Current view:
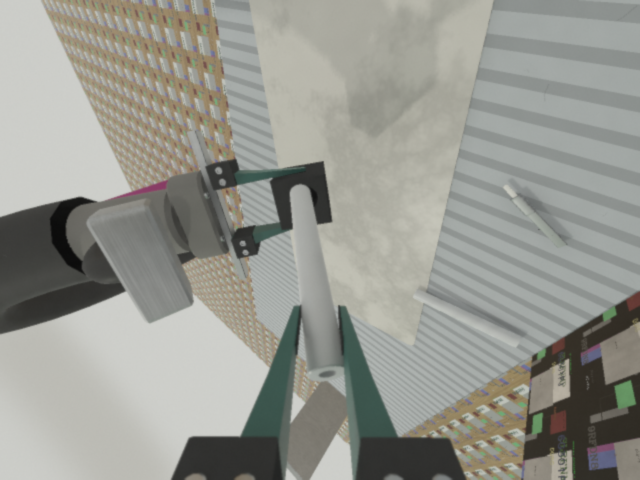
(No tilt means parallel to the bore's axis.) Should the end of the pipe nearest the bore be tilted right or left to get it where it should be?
right
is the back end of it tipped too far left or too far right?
right
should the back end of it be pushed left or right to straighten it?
left
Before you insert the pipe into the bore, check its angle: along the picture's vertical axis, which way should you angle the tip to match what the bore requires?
Down
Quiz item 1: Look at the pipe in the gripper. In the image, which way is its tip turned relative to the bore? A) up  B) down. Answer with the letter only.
A
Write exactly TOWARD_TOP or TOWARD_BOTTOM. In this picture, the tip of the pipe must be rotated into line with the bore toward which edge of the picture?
TOWARD_BOTTOM
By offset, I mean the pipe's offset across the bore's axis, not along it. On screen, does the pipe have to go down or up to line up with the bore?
Down
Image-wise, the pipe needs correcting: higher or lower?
Lower
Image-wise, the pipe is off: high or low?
High
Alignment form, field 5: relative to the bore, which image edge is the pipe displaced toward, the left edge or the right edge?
Left edge
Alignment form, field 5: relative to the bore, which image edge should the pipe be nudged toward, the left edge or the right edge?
Right edge
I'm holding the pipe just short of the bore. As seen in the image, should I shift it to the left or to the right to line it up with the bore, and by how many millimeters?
To the right, 4 mm
